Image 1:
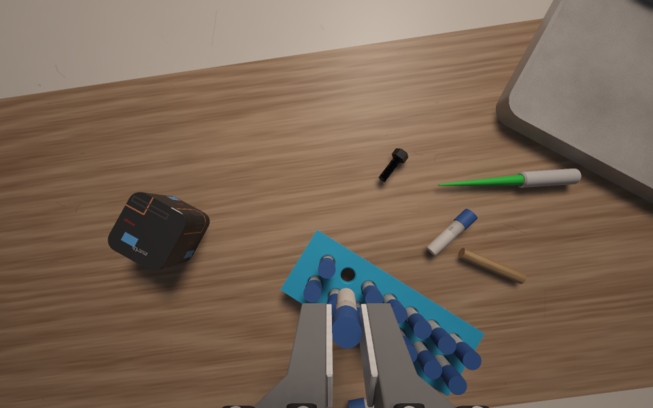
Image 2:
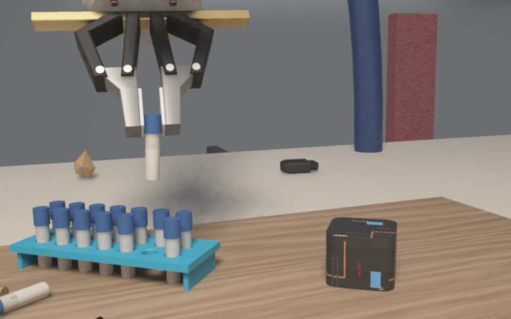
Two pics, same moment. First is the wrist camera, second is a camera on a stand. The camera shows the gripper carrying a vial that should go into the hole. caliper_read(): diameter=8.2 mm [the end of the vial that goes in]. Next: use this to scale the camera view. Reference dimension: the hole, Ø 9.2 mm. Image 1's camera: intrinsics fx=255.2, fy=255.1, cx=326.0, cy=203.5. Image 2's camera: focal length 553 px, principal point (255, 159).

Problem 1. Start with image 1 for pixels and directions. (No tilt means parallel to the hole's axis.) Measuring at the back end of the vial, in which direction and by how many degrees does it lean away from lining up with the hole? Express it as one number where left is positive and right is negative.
+3.0°
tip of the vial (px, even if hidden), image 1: (346, 296)
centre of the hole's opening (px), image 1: (347, 275)
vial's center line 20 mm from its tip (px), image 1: (346, 312)
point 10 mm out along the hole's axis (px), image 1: (349, 279)
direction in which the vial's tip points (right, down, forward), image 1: [0.07, 0.05, 1.00]
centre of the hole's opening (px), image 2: (149, 251)
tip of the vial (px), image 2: (152, 179)
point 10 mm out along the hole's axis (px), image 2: (148, 235)
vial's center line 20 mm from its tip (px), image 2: (152, 144)
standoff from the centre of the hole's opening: 42.8 mm
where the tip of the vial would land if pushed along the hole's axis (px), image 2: (155, 251)
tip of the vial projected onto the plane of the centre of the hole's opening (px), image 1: (342, 275)
